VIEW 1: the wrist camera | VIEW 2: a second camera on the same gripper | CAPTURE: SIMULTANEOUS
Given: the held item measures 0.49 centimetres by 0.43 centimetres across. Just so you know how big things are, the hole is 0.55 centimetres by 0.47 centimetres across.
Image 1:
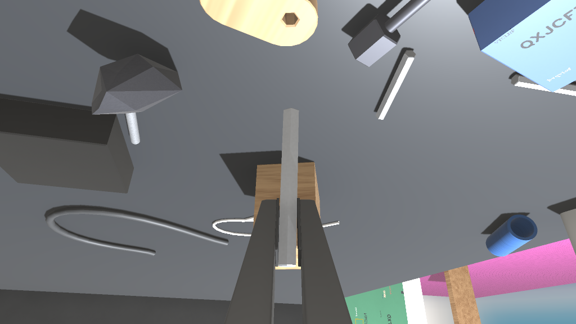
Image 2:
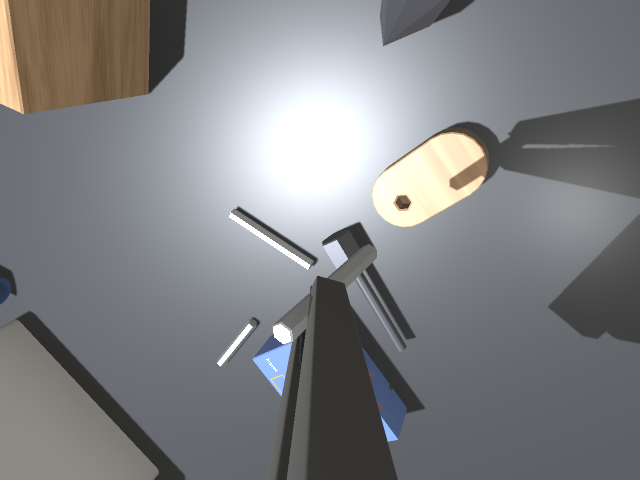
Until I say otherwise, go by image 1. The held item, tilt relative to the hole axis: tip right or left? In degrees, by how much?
right, 1°
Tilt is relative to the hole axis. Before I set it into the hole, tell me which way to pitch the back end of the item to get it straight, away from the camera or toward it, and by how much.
Toward the camera by 7°
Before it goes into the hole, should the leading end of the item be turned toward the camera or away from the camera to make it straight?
away
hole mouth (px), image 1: (290, 20)
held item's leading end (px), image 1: (291, 111)
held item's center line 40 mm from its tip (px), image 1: (287, 259)
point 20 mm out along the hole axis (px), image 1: (289, 64)
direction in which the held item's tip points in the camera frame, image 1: [0.03, -0.93, 0.37]
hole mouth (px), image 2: (402, 202)
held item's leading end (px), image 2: (369, 252)
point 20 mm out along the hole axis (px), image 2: (388, 225)
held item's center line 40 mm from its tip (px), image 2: (286, 329)
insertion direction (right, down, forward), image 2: [0.39, -0.41, 0.82]
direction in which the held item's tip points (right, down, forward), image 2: [0.48, -0.34, 0.81]
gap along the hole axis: 37.5 mm
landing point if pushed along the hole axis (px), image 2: (401, 204)
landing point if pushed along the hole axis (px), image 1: (292, 20)
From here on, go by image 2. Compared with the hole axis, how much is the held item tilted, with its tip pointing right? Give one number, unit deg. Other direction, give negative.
6
